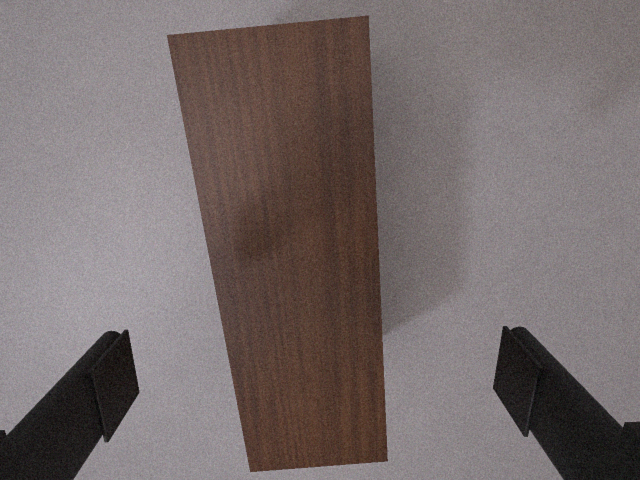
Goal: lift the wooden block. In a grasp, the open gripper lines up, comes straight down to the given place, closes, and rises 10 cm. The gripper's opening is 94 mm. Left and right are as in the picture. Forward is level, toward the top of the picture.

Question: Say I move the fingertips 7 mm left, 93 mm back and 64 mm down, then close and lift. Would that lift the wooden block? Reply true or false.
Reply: false

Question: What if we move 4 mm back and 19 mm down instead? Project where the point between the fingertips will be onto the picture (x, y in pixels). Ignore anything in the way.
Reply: [316, 333]

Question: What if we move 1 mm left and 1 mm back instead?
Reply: [314, 363]

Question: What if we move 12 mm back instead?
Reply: [316, 397]

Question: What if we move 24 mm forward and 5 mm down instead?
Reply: [316, 267]
